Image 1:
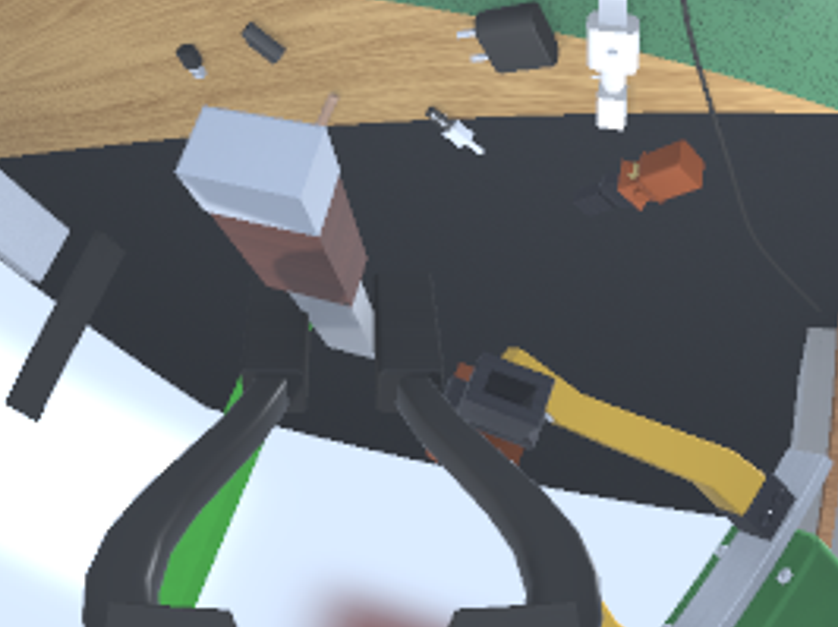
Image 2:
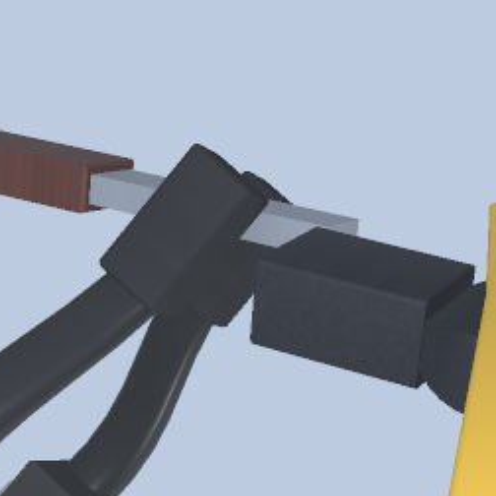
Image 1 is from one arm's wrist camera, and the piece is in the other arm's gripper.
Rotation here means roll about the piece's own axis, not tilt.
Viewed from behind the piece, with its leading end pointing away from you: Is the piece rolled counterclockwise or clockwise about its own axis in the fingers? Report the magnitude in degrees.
clockwise, 17°
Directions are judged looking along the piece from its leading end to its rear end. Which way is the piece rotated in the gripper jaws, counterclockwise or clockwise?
counterclockwise
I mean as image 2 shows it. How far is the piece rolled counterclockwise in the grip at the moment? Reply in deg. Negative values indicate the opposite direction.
-17
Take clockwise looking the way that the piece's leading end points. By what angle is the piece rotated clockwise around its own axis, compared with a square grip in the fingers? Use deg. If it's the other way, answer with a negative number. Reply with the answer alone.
17
